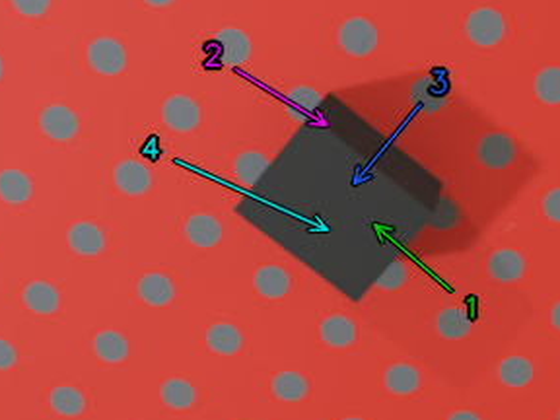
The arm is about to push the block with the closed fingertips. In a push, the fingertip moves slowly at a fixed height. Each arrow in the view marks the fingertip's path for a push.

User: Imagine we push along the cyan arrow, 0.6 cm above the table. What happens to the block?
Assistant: It slides, and turns counterclockwise by about 40° (seen from above).
